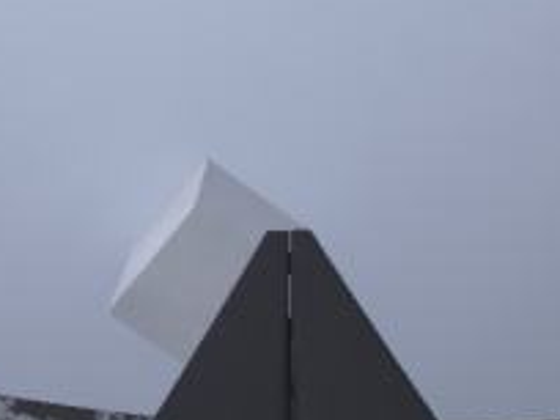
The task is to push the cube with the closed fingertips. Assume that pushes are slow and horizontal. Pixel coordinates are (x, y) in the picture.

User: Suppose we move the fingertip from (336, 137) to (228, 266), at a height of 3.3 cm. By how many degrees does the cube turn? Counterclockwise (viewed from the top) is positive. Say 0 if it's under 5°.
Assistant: 0
